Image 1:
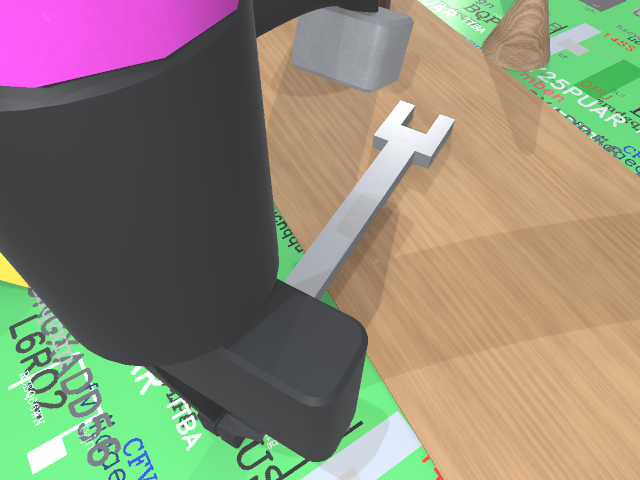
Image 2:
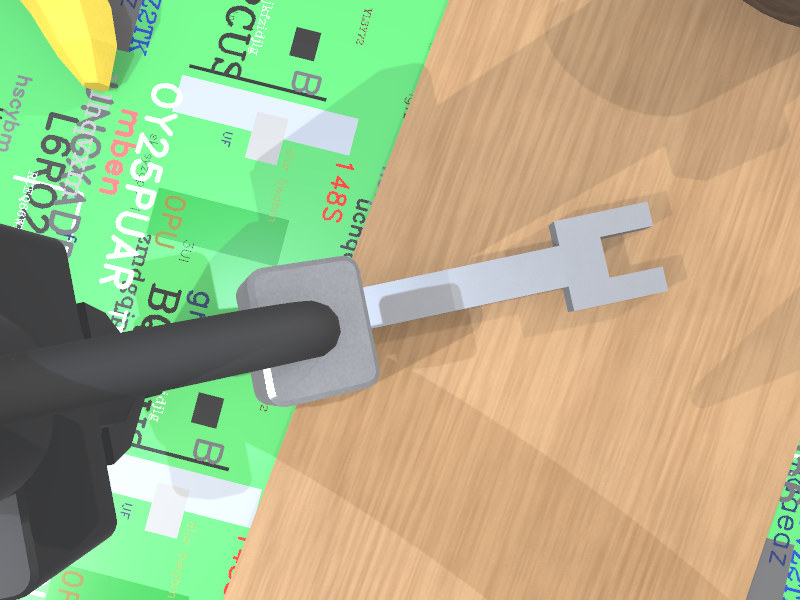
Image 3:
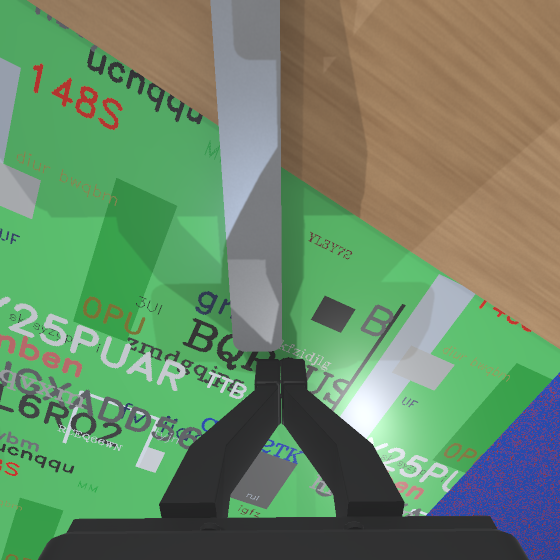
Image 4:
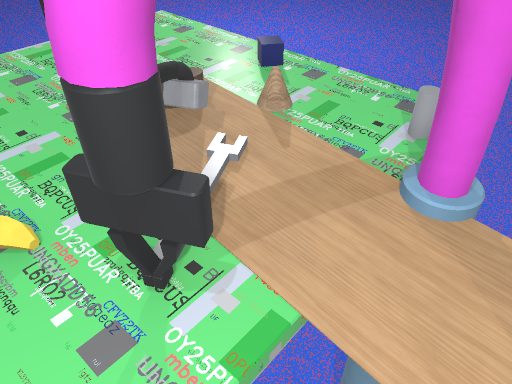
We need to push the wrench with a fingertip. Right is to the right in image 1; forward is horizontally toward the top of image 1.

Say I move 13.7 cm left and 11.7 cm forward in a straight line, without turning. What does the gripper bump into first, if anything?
The banana
